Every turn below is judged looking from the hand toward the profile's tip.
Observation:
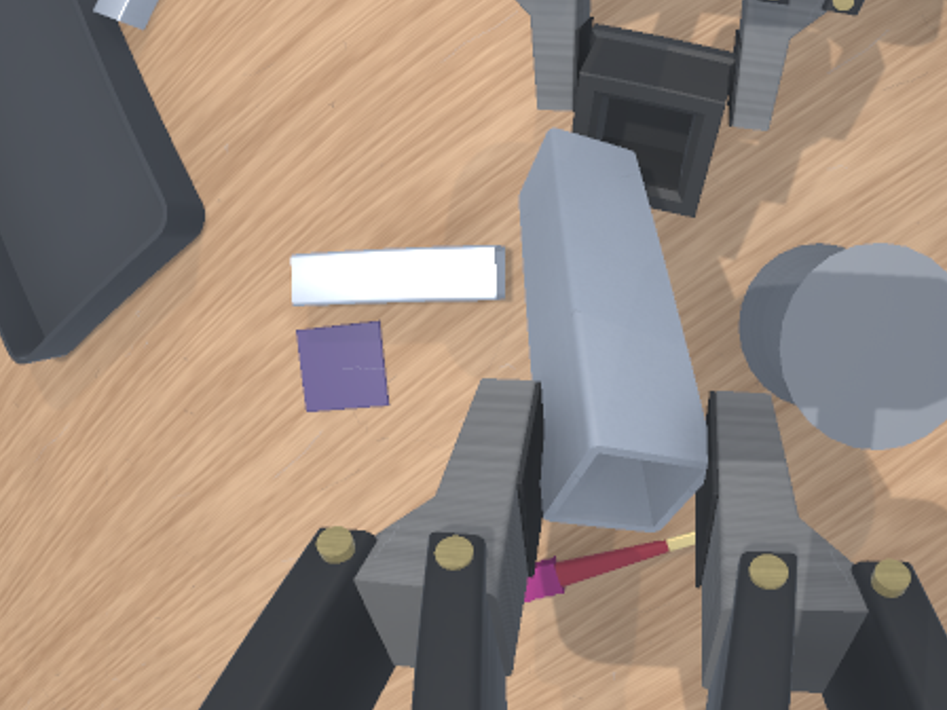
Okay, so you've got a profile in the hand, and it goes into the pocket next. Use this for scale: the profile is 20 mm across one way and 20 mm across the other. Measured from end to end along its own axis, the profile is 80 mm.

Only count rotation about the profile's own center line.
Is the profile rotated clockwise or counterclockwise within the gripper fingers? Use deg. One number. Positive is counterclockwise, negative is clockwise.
-24
